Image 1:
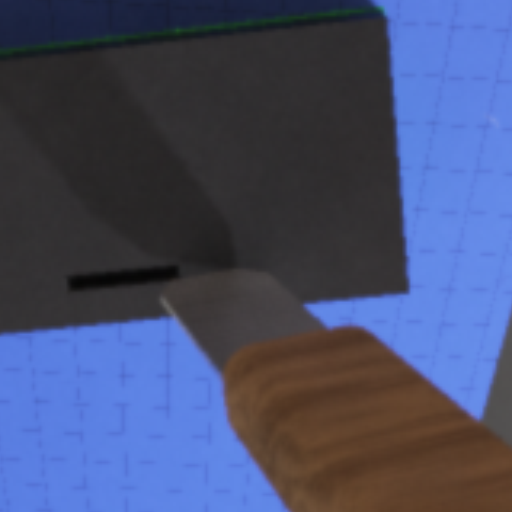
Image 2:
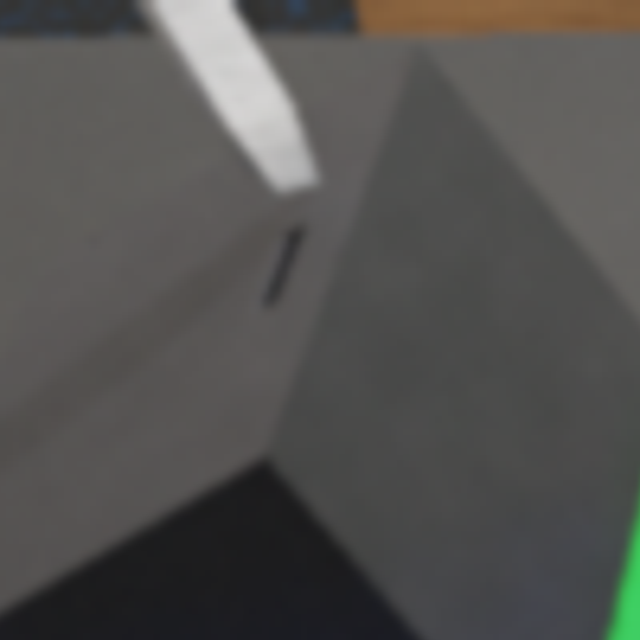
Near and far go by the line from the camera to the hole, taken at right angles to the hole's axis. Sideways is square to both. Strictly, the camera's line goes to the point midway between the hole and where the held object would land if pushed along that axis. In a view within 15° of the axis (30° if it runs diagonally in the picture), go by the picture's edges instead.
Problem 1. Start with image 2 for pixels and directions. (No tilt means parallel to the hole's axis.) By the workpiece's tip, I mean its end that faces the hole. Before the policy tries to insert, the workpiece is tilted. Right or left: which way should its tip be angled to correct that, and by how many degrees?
Right, 9 degrees

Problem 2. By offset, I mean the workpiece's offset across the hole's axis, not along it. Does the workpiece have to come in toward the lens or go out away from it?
in

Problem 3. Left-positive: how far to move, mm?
6.1 mm

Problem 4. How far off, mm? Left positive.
-6.1 mm

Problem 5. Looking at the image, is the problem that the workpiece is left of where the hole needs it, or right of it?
It's right of it.

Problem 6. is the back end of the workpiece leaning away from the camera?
yes
